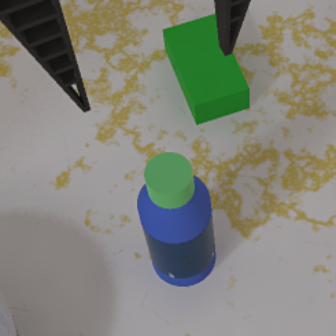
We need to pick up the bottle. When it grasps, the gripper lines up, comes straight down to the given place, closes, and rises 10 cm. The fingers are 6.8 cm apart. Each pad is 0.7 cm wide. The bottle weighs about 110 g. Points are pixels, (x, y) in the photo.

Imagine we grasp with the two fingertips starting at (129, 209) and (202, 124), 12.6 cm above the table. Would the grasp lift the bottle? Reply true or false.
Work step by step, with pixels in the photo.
Way in: clear.
Between the pads: nothing. They close 0.9 cm short of it.
Answer: false
